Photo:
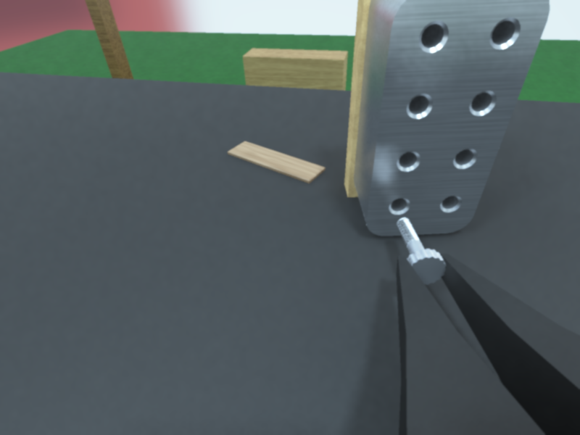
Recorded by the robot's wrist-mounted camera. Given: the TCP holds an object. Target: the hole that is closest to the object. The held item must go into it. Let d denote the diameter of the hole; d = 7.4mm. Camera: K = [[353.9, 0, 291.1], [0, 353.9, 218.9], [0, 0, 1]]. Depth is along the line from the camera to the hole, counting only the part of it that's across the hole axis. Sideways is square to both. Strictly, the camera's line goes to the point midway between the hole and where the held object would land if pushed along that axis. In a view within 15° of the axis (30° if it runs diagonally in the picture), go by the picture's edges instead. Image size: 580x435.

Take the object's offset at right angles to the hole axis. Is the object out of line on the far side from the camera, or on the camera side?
On the far side from the camera, 3 mm.

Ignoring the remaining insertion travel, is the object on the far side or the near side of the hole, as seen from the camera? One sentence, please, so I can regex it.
It is on the far side.

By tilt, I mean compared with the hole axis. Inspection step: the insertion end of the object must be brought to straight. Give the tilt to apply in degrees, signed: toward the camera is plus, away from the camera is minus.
5°

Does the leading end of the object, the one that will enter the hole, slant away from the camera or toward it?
away

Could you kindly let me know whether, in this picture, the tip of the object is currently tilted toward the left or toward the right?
The tip is tilted toward the left.

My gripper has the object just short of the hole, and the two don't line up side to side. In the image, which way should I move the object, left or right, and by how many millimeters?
Right, 1 mm

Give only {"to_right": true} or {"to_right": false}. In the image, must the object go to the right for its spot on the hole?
{"to_right": true}
